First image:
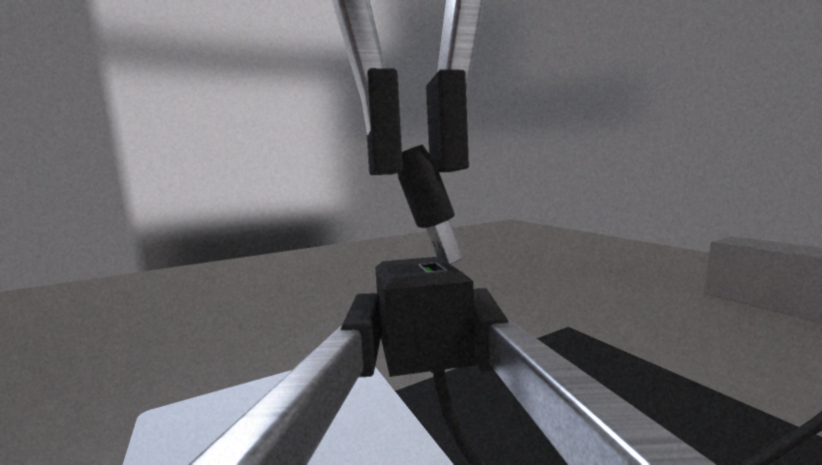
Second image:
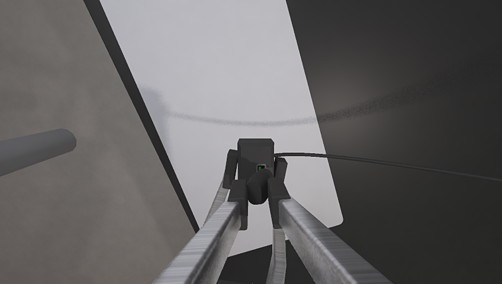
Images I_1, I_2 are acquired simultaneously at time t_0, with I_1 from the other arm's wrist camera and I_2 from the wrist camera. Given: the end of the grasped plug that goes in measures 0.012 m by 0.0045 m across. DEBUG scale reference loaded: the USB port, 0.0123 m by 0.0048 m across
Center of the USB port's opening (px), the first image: (432, 267)
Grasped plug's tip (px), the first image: (450, 259)
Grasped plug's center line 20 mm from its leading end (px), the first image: (426, 196)
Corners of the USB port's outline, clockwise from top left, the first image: (420, 264), (435, 263), (445, 270), (428, 272)
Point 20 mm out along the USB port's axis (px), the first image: (428, 200)
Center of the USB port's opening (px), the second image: (261, 174)
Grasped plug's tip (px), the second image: (269, 176)
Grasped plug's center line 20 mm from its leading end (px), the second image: (261, 185)
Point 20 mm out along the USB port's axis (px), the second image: (262, 184)
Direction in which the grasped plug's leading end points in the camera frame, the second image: [0.31, -0.10, 0.94]
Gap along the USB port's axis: 2.1 mm
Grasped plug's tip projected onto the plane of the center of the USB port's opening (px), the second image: (269, 175)
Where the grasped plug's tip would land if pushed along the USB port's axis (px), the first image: (450, 266)
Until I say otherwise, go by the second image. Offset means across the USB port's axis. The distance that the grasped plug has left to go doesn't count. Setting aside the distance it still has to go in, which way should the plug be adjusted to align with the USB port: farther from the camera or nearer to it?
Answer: Nearer
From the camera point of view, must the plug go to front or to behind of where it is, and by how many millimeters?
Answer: To front, 2.0 mm
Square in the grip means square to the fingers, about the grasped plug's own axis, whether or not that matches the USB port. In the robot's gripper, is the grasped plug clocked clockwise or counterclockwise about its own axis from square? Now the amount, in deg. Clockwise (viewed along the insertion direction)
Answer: 0°
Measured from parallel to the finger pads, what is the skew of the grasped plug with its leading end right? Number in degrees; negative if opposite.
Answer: +18
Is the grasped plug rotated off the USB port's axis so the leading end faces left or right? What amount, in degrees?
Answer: Right, 17°
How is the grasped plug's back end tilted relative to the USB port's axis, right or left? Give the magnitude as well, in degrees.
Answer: Left, 17°
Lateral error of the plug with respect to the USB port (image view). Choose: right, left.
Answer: Right
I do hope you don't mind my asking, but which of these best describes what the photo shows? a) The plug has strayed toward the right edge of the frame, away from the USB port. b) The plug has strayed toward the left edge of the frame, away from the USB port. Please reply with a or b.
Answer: a
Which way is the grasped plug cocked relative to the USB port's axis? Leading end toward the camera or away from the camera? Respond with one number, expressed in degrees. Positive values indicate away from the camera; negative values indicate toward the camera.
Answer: +5
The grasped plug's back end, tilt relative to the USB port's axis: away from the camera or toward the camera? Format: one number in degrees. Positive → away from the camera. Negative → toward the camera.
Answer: -5
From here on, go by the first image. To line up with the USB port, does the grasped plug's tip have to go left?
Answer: Yes
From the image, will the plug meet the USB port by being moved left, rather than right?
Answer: Yes
